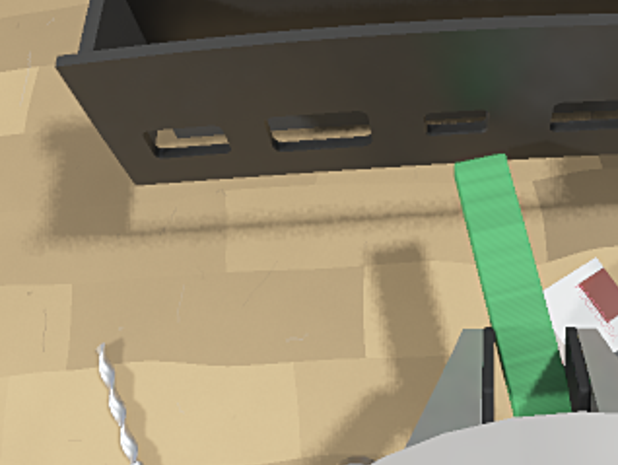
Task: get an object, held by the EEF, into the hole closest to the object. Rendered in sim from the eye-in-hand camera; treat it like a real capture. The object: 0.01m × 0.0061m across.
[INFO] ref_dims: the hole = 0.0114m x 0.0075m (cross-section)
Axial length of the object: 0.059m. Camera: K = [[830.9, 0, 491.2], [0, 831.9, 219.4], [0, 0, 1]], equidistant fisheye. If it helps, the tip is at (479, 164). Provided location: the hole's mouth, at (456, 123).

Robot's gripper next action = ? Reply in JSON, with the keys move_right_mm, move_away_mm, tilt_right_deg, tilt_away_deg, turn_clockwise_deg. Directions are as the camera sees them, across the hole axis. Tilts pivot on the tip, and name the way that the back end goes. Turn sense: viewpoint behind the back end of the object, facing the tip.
{"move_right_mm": -3.5, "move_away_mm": -5.5, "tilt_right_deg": -8, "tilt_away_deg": -2, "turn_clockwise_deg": 2}
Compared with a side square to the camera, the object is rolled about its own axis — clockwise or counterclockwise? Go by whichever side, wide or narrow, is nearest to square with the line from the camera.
Clockwise
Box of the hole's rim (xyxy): [425, 110, 487, 135]
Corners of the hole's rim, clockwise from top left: (425, 114), (487, 110), (486, 131), (426, 135)
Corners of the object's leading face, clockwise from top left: (455, 163), (502, 153), (502, 165), (456, 175)
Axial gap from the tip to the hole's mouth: 6.1 mm
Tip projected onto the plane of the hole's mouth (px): (476, 136)
